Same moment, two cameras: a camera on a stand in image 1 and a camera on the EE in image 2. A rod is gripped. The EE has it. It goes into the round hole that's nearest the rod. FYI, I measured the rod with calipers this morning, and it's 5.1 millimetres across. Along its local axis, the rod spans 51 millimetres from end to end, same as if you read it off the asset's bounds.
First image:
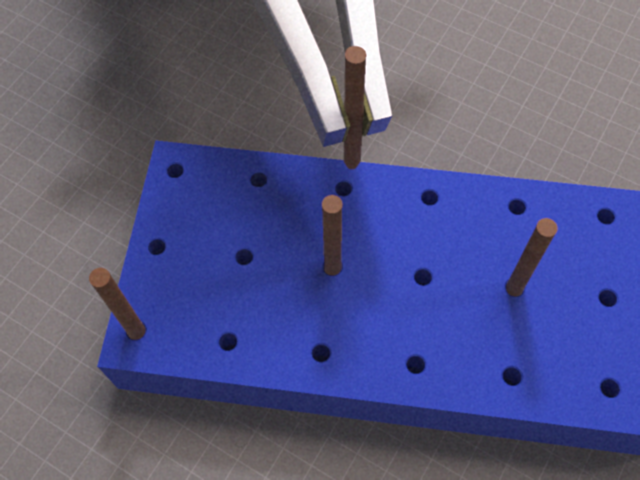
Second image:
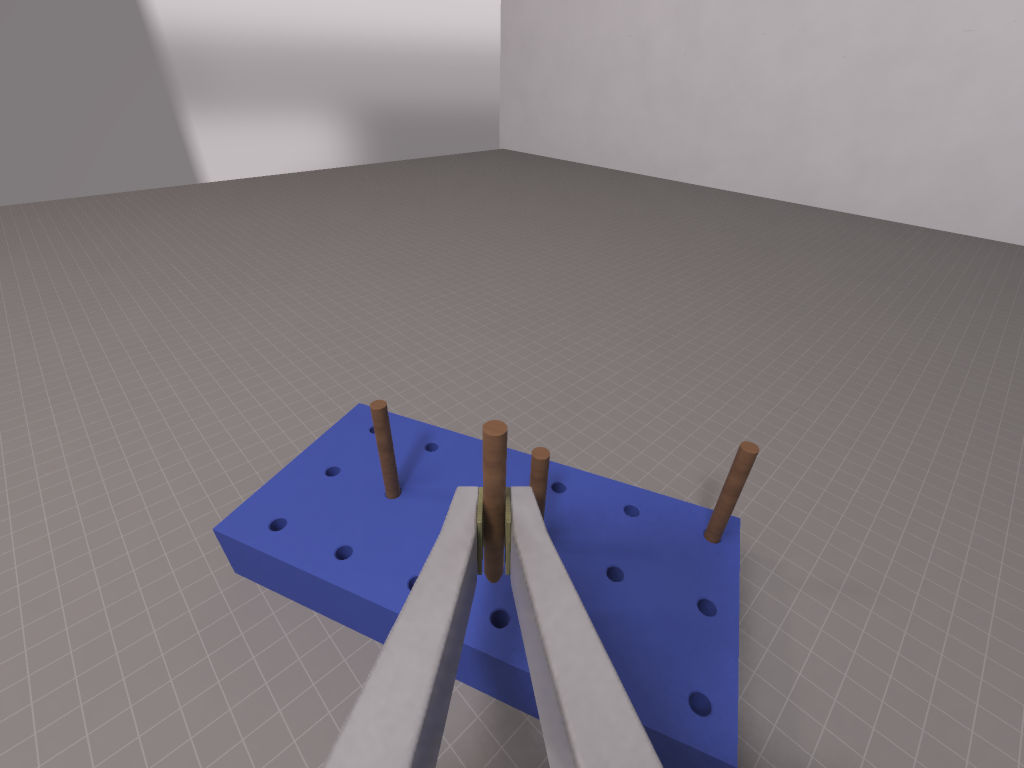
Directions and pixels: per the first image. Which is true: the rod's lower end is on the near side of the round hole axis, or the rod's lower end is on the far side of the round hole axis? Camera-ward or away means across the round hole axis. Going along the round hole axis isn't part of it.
Near side
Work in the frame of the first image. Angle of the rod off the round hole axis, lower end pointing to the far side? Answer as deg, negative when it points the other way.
0
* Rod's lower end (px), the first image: (351, 164)
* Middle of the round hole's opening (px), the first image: (343, 188)
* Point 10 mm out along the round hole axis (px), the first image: (343, 171)
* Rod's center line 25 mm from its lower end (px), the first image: (353, 116)
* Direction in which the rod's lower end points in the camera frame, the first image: [0.02, 0.42, 0.91]
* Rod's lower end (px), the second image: (493, 577)
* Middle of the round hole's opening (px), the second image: (500, 618)
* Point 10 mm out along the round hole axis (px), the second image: (500, 597)
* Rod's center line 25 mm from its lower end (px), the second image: (494, 513)
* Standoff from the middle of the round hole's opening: 16 mm
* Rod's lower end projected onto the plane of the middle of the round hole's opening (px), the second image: (493, 611)
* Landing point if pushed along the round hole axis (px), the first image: (350, 191)
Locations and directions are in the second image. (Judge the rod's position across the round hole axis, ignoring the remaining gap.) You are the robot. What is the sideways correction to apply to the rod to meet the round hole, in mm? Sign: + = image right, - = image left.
+2 mm
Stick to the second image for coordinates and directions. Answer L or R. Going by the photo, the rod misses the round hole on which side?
L
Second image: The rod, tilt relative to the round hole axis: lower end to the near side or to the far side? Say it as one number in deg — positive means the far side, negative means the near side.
0
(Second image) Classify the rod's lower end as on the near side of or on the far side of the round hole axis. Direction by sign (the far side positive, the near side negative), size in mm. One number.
2
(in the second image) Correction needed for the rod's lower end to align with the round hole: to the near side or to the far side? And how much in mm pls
2 mm to the near side
